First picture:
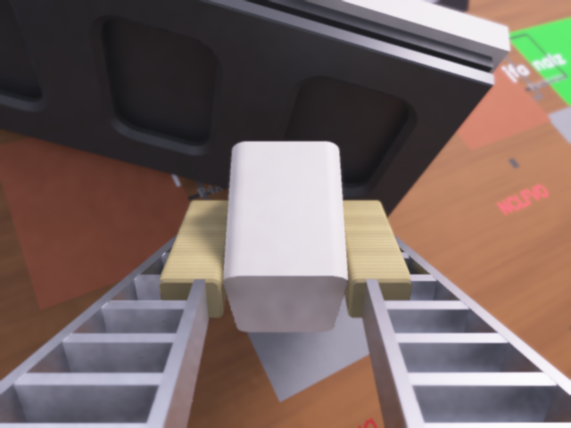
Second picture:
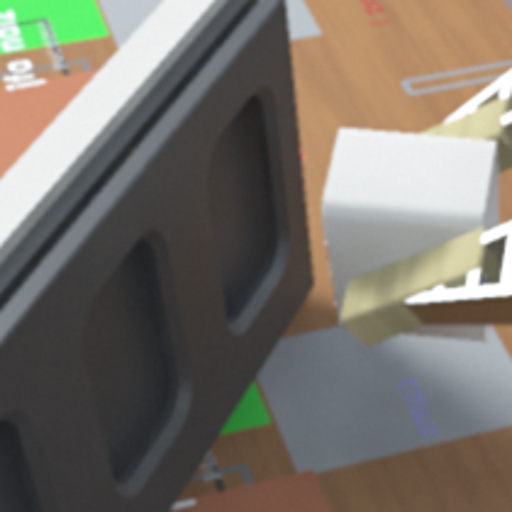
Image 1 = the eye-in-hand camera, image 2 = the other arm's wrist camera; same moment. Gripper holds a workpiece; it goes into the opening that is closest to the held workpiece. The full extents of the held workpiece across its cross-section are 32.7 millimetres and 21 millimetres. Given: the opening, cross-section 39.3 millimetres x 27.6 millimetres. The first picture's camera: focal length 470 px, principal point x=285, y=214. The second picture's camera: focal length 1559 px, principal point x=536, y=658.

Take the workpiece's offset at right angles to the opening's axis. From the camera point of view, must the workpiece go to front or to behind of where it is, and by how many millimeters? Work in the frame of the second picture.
To behind, 14.5 mm
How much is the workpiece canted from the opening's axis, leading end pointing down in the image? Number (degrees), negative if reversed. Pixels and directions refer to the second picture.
6
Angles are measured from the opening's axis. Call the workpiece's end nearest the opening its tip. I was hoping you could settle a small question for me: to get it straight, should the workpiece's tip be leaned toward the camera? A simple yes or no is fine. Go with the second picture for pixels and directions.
No
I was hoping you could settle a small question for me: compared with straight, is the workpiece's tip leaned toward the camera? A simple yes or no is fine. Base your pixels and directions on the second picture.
Yes
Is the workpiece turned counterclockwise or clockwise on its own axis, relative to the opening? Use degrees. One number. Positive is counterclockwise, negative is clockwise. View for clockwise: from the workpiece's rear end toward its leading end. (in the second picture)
11
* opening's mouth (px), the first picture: x=336, y=145
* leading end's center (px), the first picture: x=285, y=188
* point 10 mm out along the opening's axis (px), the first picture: x=331, y=175
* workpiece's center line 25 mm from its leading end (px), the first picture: x=285, y=295
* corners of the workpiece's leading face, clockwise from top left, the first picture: x=230, y=141, x=340, y=141, x=327, y=223, x=243, y=223
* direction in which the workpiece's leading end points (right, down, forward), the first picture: [0.00, -0.87, 0.50]
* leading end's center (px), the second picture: x=341, y=231
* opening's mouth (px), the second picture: x=251, y=213
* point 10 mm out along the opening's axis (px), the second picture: x=299, y=223
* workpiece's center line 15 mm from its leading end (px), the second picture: x=423, y=239
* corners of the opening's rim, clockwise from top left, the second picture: x=268, y=83, x=288, y=257, x=234, y=337, x=207, y=162
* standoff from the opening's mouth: 23.6 mm
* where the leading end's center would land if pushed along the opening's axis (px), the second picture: x=221, y=206
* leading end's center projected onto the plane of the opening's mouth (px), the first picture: x=302, y=110
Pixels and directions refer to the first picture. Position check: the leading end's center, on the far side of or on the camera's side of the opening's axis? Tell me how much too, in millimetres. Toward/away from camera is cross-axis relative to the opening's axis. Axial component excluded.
camera's side, 10.4 mm
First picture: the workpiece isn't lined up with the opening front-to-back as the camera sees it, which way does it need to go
back, away from the camera
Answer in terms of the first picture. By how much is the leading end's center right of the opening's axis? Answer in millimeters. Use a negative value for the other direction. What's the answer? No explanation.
-10.1
